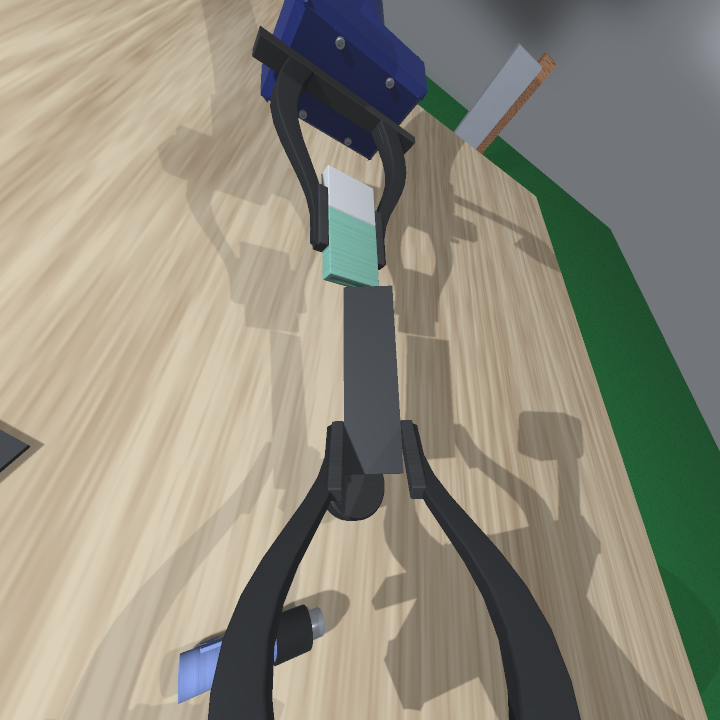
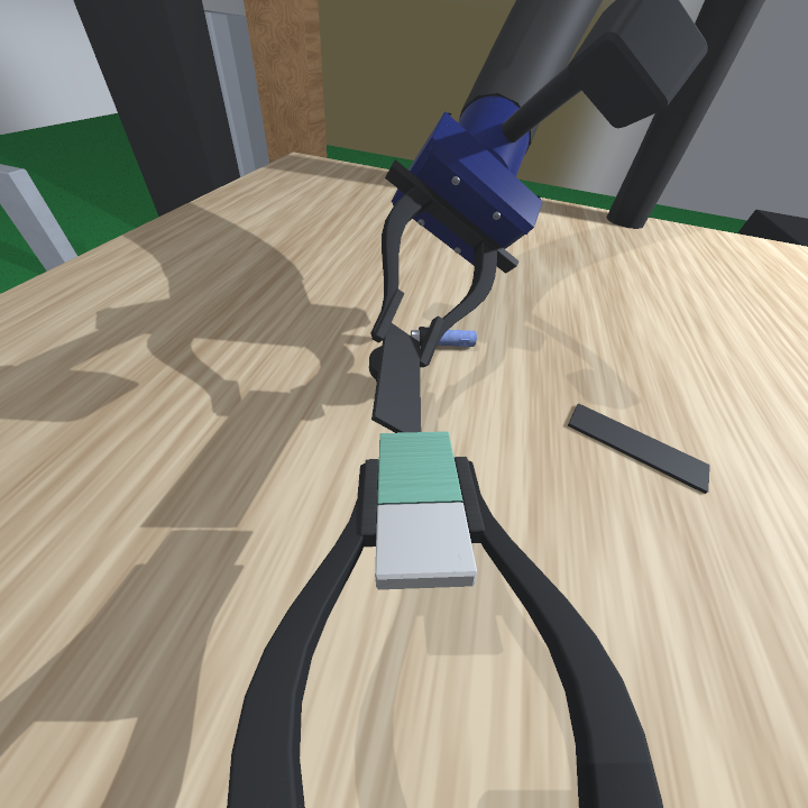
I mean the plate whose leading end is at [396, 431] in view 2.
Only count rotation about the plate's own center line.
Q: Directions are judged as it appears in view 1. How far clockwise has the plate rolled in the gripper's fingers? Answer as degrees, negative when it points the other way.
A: -2
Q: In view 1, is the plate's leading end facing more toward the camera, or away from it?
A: Away
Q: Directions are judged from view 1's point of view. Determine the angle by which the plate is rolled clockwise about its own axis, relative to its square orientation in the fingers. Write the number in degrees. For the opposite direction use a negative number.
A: -2
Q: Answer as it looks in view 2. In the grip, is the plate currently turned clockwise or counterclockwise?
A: Clockwise
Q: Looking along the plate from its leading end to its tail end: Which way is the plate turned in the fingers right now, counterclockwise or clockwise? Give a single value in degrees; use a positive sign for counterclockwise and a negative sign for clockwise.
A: -2
